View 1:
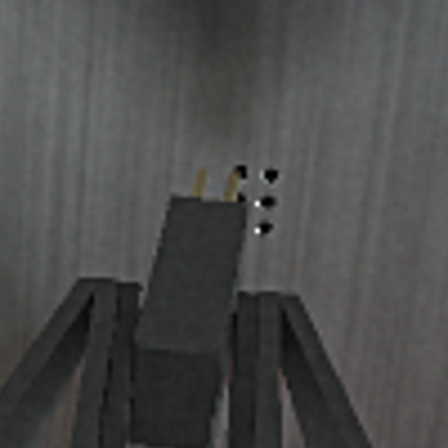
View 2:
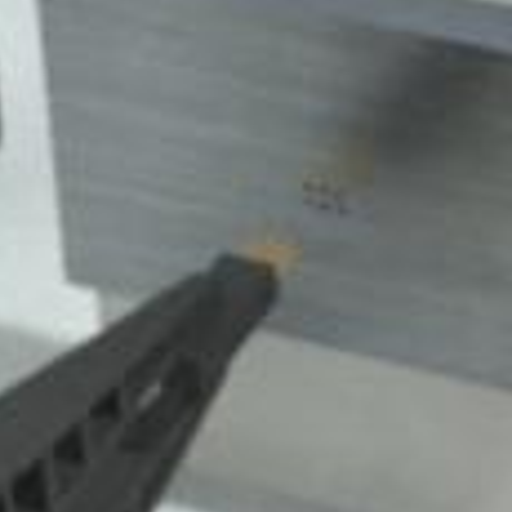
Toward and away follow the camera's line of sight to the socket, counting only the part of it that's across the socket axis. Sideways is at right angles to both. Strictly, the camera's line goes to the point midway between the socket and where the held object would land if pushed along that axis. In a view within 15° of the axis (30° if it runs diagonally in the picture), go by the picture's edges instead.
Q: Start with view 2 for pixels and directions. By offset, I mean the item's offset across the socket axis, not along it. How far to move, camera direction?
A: 4.8 mm toward the camera.

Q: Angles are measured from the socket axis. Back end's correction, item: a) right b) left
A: b

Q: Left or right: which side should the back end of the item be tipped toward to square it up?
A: Left

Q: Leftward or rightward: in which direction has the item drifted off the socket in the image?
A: Leftward

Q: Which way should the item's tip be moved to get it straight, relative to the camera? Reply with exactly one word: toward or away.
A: away
